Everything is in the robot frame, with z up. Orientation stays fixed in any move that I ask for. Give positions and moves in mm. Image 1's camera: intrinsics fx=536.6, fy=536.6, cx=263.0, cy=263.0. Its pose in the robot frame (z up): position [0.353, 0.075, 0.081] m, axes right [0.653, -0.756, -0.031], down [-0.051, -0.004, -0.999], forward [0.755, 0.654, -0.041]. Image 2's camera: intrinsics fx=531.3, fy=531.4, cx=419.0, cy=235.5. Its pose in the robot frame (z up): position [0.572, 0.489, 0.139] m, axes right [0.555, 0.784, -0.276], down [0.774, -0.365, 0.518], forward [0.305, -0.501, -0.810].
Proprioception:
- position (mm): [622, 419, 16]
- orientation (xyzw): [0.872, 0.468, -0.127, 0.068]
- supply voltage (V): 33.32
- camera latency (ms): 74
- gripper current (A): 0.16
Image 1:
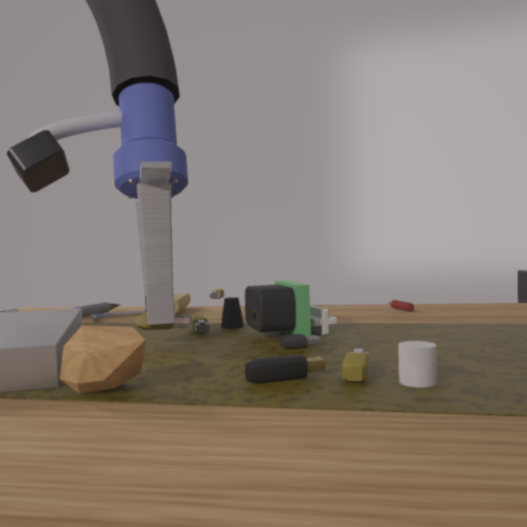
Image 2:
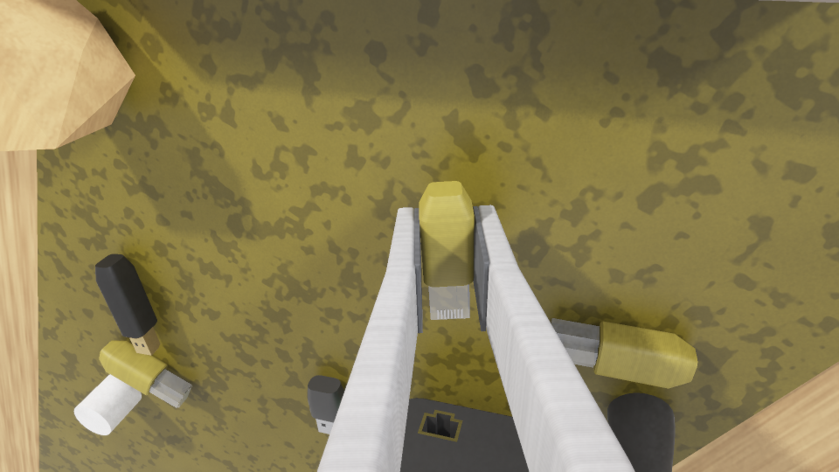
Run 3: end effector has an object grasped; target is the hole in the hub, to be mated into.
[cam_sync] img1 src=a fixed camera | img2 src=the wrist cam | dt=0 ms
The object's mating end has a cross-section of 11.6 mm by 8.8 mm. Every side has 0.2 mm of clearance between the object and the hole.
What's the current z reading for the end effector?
16

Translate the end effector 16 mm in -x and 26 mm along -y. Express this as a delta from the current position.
[-16, -26, 0]
